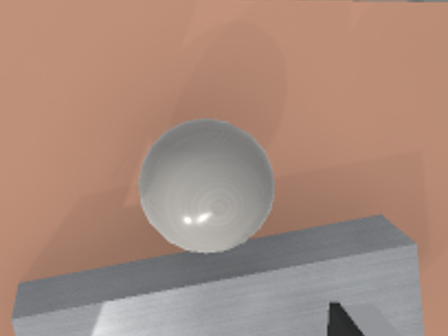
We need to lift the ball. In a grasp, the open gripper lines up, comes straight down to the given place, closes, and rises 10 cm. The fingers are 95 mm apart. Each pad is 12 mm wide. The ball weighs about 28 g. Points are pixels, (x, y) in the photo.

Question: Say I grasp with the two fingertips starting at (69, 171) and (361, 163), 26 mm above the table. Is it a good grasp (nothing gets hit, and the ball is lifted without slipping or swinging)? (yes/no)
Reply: yes
